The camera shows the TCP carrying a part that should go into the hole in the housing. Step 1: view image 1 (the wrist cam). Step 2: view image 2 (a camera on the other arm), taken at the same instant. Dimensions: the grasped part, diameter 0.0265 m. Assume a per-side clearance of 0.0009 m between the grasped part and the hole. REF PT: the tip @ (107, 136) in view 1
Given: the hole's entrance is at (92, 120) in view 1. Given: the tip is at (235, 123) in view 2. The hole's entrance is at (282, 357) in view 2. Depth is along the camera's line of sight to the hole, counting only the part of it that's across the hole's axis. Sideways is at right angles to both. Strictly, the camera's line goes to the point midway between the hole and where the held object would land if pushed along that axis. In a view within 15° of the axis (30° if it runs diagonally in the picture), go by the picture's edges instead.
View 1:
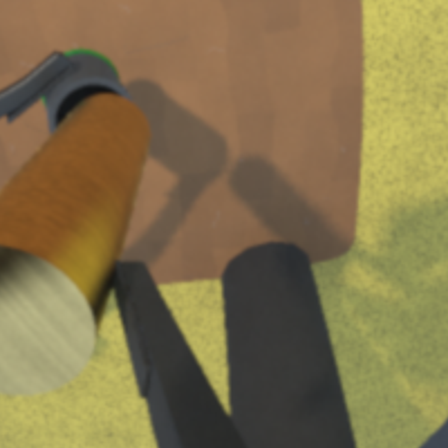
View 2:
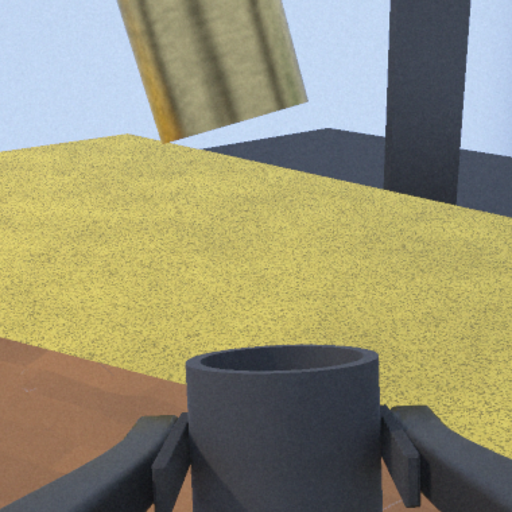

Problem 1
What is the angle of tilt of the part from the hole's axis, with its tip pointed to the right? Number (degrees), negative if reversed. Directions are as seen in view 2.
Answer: +14
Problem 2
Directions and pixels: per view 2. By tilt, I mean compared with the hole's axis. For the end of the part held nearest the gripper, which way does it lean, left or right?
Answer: left
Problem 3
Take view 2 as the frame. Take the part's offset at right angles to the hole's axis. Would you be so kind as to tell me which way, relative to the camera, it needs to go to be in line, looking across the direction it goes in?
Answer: Toward the camera
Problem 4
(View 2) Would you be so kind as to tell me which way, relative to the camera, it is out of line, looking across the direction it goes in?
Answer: Away from the camera
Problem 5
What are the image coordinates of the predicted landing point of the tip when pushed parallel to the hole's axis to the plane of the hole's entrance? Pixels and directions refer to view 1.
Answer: (91, 99)
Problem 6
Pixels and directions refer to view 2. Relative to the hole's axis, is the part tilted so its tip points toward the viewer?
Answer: No
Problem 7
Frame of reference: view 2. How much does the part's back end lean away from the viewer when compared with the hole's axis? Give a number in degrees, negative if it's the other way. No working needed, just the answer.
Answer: -9
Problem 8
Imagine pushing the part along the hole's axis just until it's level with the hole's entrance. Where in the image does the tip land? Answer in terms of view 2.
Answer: (245, 354)
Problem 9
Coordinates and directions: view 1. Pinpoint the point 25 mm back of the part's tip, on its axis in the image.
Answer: (94, 161)
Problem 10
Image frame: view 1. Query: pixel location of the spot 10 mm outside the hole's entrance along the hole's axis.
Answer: (95, 128)
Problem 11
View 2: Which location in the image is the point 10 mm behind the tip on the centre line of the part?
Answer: (218, 64)
